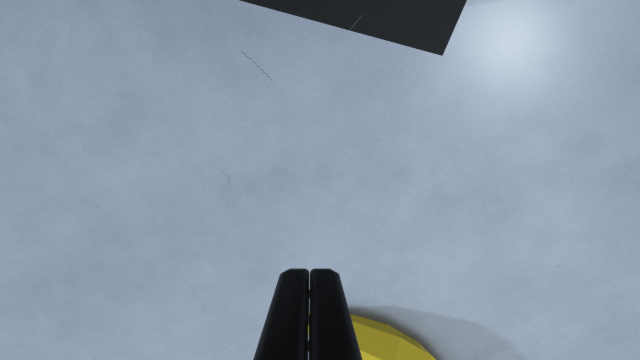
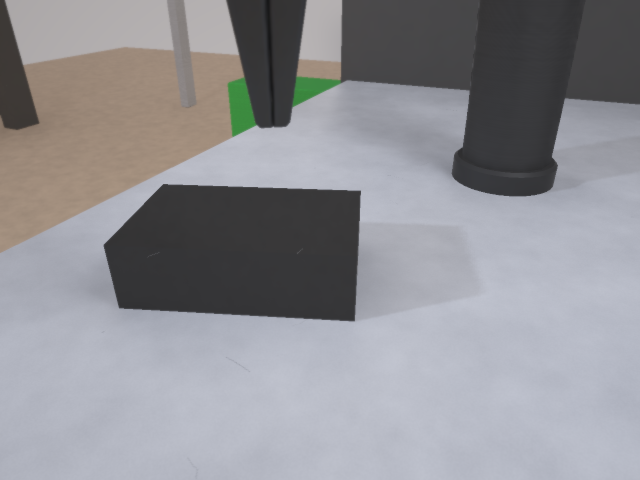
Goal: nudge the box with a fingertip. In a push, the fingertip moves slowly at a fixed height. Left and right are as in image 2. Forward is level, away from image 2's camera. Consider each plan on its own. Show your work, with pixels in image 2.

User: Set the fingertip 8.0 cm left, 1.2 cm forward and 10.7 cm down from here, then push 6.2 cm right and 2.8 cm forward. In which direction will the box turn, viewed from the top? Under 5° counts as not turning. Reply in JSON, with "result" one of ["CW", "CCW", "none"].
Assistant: Center of mass: (248, 245)
Path: (129, 325) to (256, 293)
Looking along the push, its line passes 3.7 cm right of the center of mass.
Pushing on the right turns it counterclockwise.
Answer: {"result": "CCW"}

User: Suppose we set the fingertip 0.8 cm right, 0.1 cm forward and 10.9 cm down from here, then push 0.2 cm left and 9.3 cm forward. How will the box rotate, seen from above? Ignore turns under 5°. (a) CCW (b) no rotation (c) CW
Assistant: Center of mass: (248, 245)
Path: (299, 342) to (301, 249)
Looking along the push, its line passes 3.2 cm right of the center of mass.
Pushing on the right turns it counterclockwise.
Answer: a

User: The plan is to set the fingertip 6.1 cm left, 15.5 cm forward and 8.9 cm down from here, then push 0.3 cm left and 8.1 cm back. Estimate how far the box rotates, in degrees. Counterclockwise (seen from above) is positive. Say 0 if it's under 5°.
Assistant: Center of mass: (248, 245)
Path: (214, 186) to (184, 238)
Looking along the push, its line passes 3.8 cm right of the center of mass.
Pushing on the right turns it counterclockwise.
Answer: 30
